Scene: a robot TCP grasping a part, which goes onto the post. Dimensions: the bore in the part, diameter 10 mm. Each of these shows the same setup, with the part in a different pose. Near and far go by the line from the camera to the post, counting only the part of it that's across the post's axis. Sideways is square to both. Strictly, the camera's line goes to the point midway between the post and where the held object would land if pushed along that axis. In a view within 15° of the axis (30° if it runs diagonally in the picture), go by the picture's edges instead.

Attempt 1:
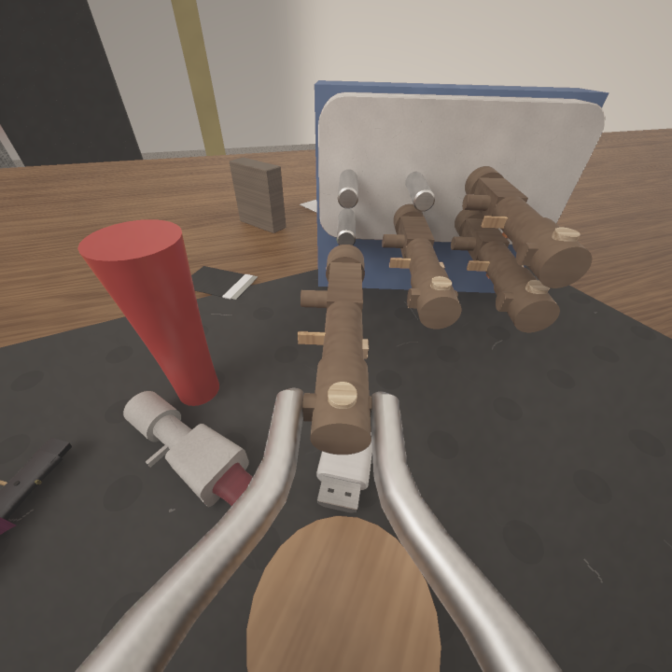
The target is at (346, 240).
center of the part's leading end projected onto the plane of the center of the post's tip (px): (346, 240)
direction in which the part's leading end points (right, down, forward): [0.04, -0.67, 0.74]
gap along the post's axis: 20 mm

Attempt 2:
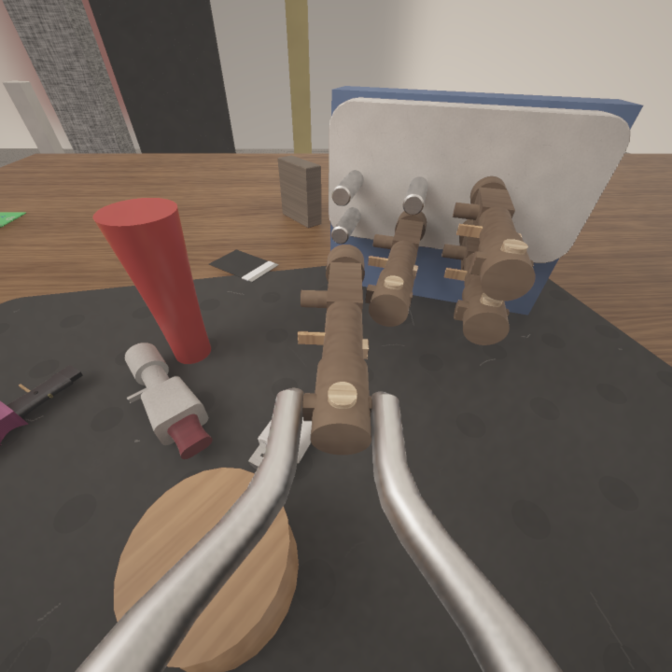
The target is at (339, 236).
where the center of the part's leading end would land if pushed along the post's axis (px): (360, 234)
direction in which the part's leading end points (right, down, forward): [0.04, -0.67, 0.74]
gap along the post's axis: 28 mm

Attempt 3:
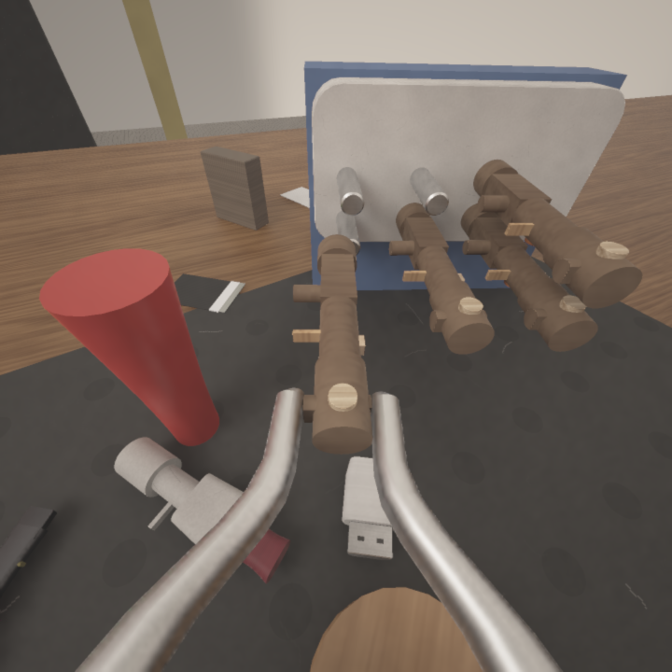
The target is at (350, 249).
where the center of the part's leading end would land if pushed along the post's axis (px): (336, 247)
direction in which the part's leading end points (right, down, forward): [-0.02, -0.72, 0.70]
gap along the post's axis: 3 mm
